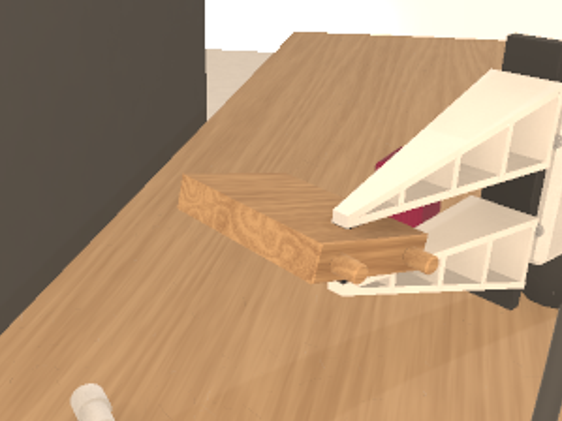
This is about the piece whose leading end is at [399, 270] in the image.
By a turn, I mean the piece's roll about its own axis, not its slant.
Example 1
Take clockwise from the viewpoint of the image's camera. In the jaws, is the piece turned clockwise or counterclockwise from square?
clockwise
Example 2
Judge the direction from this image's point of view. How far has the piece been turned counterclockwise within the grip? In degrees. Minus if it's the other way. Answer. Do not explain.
-13
